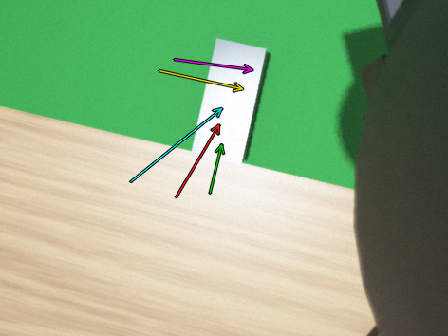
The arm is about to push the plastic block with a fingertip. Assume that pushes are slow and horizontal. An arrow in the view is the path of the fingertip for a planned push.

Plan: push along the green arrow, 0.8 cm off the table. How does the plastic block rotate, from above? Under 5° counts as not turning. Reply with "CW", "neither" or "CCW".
neither
